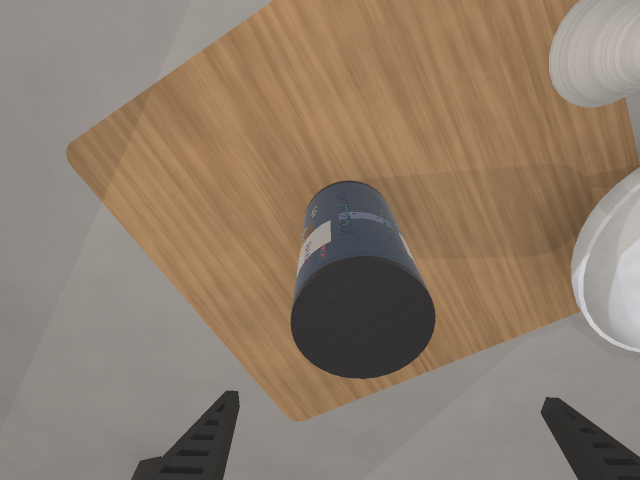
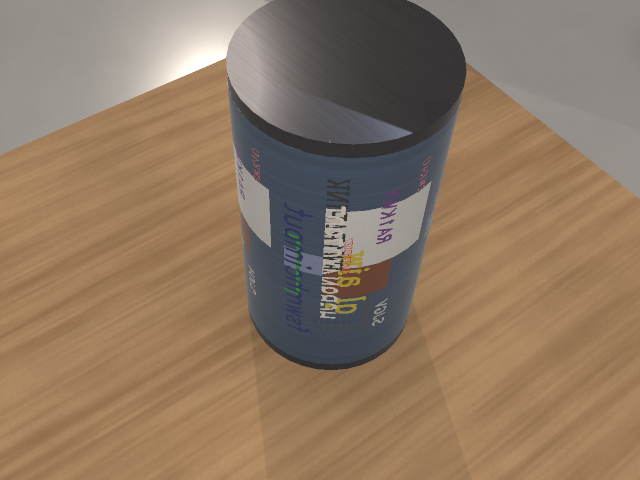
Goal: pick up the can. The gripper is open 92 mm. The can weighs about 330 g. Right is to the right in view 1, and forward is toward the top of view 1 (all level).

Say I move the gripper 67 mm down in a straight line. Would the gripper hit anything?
No.
